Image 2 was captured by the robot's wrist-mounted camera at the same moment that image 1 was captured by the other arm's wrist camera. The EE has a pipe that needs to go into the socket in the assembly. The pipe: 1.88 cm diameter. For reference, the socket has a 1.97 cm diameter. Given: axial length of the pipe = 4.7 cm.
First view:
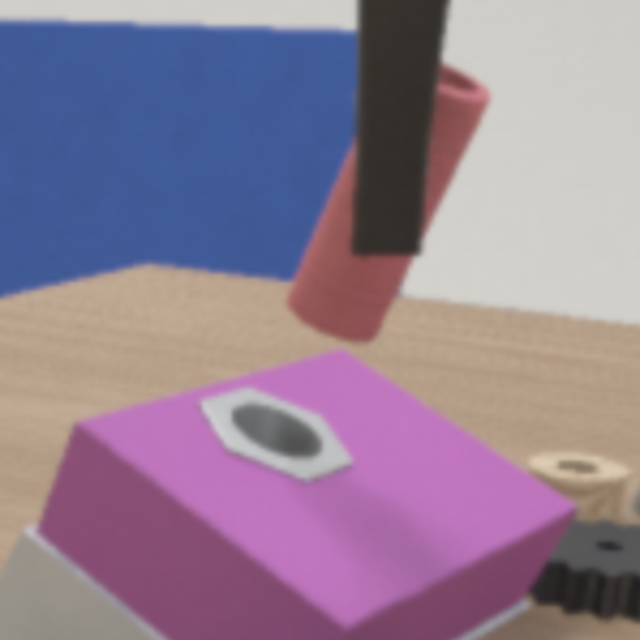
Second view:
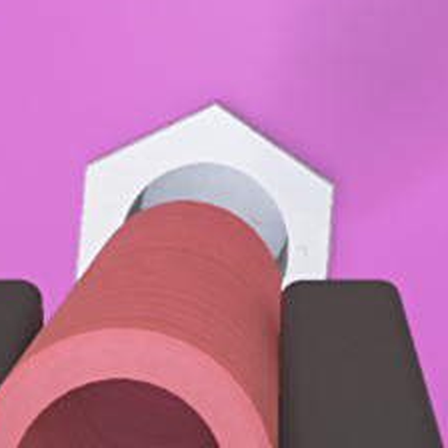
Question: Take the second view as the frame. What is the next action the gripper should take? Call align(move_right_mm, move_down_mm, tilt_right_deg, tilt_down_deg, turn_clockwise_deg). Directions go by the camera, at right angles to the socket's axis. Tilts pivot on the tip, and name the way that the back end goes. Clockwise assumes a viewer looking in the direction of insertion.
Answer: align(0.1, 0.5, 0, 0, 0)
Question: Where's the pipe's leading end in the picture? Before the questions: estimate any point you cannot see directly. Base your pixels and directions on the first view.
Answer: (331, 317)
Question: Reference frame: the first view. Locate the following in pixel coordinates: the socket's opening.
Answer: (277, 430)
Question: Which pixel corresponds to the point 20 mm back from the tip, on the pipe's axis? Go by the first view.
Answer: (375, 221)
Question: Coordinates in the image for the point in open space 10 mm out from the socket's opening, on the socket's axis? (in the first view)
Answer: (296, 388)
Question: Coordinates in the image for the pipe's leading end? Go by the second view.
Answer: (184, 300)
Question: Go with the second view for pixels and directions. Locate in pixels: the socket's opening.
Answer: (203, 249)
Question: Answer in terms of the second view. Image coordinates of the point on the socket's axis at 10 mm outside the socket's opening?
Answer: (197, 268)
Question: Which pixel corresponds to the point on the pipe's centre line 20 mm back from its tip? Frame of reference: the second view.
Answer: (163, 360)
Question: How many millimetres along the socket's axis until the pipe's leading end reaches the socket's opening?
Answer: 26.1 mm
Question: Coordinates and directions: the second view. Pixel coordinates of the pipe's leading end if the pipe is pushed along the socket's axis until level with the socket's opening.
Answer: (203, 245)
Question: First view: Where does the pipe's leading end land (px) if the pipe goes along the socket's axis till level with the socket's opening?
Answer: (279, 431)
